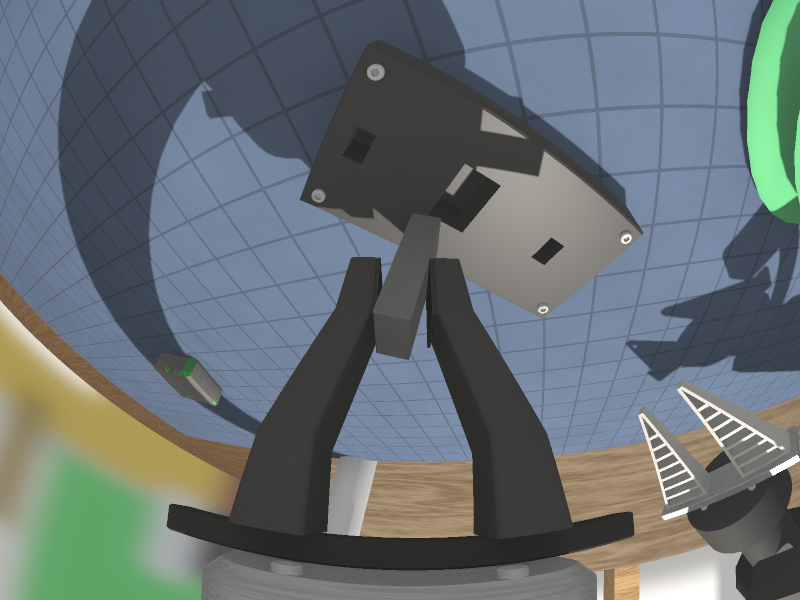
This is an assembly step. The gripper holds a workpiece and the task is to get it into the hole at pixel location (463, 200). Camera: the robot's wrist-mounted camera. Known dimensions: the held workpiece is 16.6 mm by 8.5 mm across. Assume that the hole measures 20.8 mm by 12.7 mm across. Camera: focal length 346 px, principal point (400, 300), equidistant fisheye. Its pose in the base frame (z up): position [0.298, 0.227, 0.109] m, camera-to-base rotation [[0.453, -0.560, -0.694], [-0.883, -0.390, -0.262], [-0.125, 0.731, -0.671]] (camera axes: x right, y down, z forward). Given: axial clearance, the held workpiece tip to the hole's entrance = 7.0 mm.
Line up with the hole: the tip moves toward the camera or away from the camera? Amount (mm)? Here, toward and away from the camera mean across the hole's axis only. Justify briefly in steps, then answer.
Tip at (425, 237), hole at (463, 200)
Gap along the axis ≈ 7.0 mm
Pushed straight in, it lands at (426, 224)
Its miss has a component of 26.0 px away from the camera
Scale that way ≈ 2.7 px/mm
Offset = 26.0 / 2.7 = 9.6 mm
So: Toward, 9.6 mm
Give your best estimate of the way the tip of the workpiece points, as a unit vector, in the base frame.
[0.07, -0.10, -0.99]
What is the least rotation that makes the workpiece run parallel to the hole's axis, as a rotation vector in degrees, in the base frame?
[6, 4, 0]
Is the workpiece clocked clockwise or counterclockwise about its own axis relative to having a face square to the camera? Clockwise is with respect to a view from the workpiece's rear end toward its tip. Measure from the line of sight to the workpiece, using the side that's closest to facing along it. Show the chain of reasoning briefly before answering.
Across its tip, its midline runs from (411, 235) to (438, 239)
Square to the camera, that would run from (411, 233) to (438, 241)
So it's rolled about 11° counterclockwise
So: Counterclockwise
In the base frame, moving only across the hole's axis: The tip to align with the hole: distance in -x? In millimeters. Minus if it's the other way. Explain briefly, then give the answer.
Move right ≈ 11.1 mm, along [0.49, -0.87, 0.00]
Move away from the camera ≈ -9.6 mm, along [-0.87, -0.49, 0.00]
x: 11.1 × 0.49 + -9.6 × -0.87 = 13.8 mm
So: -13.8
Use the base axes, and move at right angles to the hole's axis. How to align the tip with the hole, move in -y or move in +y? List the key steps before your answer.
Move right ≈ 11.1 mm, along [0.49, -0.87, 0.00]
Move away from the camera ≈ -9.6 mm, along [-0.87, -0.49, 0.00]
y: 11.1 × -0.87 + -9.6 × -0.49 = -5.0 mm
So: -y
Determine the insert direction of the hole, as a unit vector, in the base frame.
[0.00, 0.00, -1.00]
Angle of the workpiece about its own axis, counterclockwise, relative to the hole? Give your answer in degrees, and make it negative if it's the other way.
26
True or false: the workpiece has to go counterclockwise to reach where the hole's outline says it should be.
False.
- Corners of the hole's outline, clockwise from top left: (465, 163), (501, 185), (462, 232), (428, 214)
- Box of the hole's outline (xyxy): [428, 163, 501, 232]
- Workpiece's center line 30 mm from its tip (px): (400, 311)
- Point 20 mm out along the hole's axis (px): (465, 240)
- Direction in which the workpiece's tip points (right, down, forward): [0.25, -0.72, 0.64]
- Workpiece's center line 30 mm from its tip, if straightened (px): (416, 312)
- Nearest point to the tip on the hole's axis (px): (464, 212)
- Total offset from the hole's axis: 14.7 mm
